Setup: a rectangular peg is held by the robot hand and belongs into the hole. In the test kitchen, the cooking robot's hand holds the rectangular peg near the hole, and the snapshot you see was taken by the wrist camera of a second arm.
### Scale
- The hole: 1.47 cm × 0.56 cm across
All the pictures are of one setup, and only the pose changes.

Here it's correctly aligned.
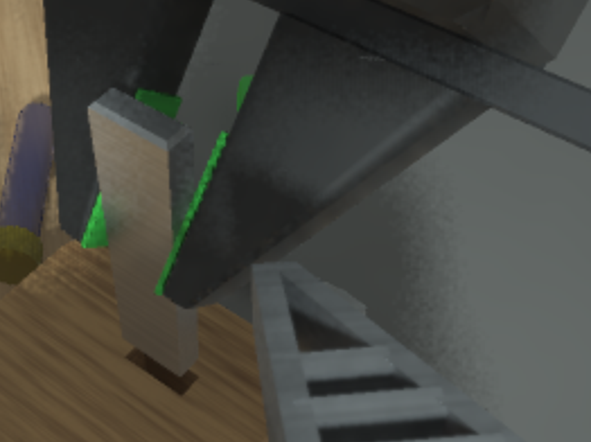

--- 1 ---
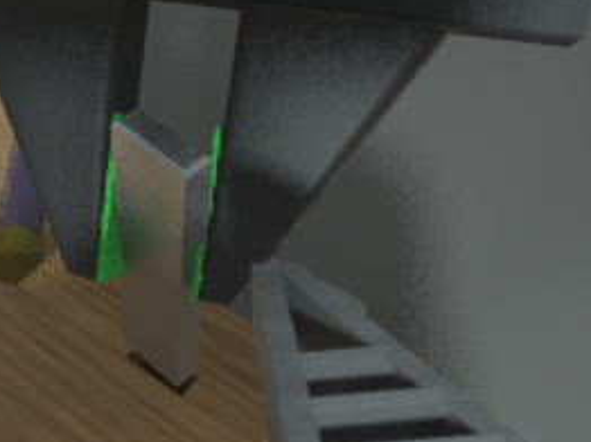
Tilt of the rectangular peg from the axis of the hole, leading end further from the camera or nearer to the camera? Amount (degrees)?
2.2° further
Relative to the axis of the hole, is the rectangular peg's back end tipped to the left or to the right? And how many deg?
2.8° right
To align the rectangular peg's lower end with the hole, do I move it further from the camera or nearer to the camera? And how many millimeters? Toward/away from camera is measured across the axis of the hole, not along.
0.1 mm further
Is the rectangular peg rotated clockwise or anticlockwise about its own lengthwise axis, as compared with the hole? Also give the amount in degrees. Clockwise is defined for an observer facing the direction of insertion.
5.2° clockwise
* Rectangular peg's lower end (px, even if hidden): (160, 358)

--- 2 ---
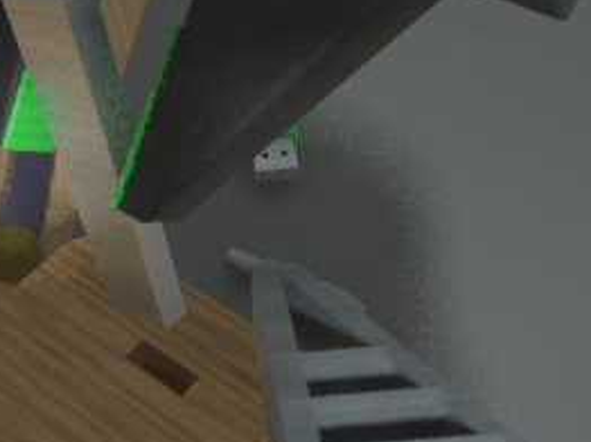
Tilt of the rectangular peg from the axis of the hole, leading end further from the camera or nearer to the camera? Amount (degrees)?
16.5° nearer
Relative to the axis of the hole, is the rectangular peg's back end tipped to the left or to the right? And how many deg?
9.9° left
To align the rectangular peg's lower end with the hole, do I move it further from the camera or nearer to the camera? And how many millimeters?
1.4 mm further
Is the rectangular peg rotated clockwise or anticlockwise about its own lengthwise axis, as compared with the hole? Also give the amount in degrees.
3.7° clockwise
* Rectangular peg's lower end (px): (149, 311)

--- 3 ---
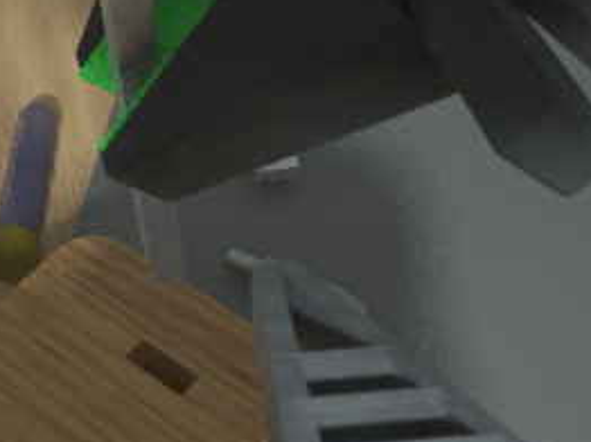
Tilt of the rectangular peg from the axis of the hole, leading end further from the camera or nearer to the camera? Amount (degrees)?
3.1° nearer
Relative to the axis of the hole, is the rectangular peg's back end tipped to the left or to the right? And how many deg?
2.8° left
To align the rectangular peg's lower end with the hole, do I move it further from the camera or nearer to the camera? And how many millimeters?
4.6 mm nearer
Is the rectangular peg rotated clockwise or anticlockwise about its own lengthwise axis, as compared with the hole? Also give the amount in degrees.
38.2° clockwise
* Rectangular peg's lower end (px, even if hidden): (161, 255)

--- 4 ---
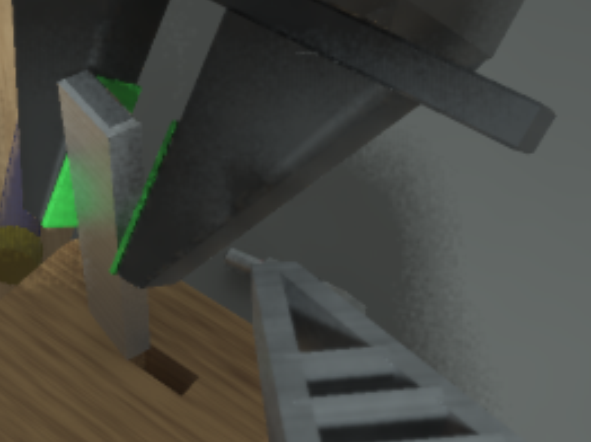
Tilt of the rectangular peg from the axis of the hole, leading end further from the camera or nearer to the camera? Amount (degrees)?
0.4° nearer
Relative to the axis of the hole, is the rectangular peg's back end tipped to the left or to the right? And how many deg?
2.1° right
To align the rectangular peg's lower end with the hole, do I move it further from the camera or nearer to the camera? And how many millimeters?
8.1 mm nearer
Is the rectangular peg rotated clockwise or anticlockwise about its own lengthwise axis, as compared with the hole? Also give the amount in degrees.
16.6° clockwise
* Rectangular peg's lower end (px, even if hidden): (119, 332)

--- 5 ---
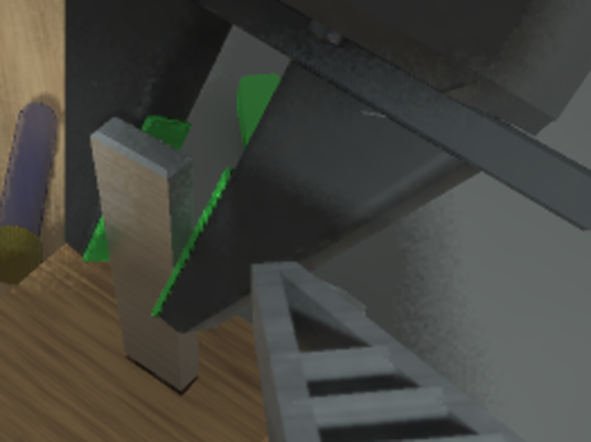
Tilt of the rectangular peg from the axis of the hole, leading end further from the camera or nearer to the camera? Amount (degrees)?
0.0°
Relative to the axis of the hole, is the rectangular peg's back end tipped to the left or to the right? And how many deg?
0.3° left
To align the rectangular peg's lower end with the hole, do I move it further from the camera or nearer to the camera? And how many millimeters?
0.1 mm nearer
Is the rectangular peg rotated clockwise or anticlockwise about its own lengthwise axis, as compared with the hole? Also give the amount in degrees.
0.0°
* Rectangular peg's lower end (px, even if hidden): (161, 364)

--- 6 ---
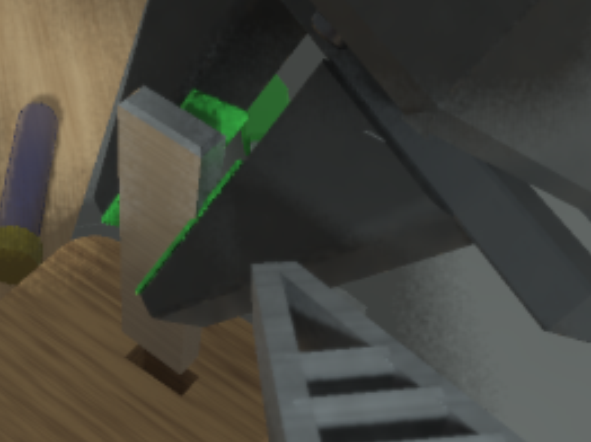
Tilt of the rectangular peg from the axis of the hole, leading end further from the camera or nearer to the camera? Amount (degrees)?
2.6° further
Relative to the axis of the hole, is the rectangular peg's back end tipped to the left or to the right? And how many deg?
4.3° right
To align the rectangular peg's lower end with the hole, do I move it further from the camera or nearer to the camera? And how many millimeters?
0.1 mm further
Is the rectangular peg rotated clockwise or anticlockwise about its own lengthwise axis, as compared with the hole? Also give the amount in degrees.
0.3° clockwise
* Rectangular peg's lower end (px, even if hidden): (159, 346)

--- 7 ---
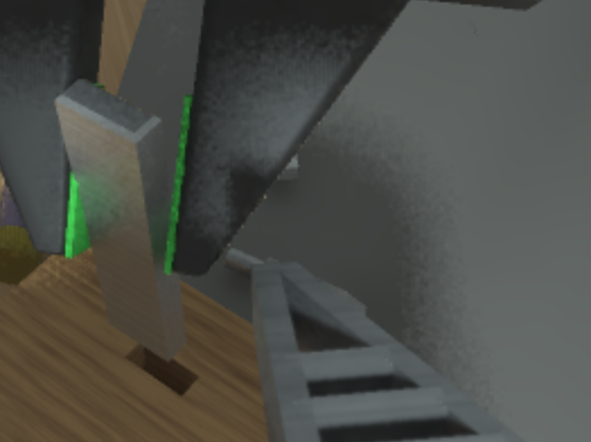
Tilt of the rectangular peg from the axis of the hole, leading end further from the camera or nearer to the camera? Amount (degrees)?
2.5° further
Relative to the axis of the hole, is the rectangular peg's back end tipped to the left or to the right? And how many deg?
2.2° left
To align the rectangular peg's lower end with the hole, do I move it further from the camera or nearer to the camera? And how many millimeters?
2.2 mm nearer
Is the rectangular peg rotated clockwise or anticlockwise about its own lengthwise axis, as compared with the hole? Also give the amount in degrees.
1.2° anticlockwise
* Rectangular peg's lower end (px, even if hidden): (148, 335)
